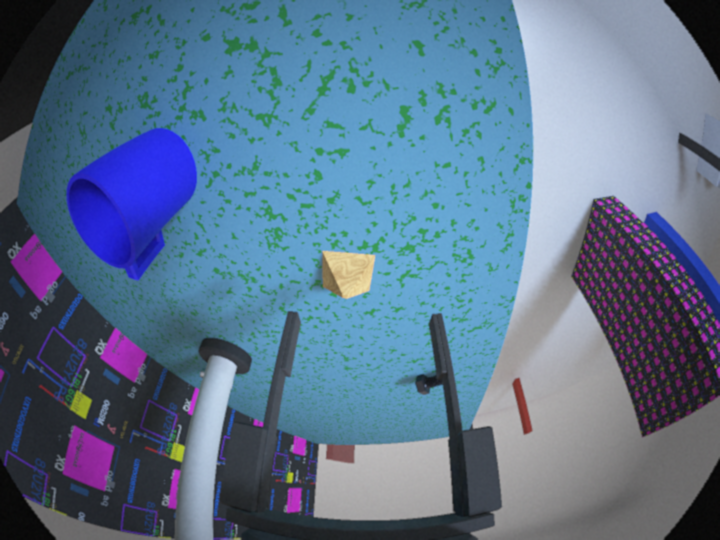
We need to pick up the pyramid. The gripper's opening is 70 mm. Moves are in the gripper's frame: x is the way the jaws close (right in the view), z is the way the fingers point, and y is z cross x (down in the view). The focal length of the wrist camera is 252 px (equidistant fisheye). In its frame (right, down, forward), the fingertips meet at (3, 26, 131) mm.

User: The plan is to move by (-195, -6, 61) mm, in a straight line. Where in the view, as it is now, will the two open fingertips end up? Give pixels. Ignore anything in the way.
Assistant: (131, 245) and (176, 243)

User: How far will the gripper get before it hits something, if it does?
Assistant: About 145 mm

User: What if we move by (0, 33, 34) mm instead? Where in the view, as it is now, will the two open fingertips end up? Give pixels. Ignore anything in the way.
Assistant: (316, 306) and (413, 307)

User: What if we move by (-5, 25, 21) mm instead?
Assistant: (305, 313) and (410, 315)

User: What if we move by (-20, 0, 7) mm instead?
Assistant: (269, 305) and (393, 308)

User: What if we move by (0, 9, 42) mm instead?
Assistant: (313, 274) and (417, 275)
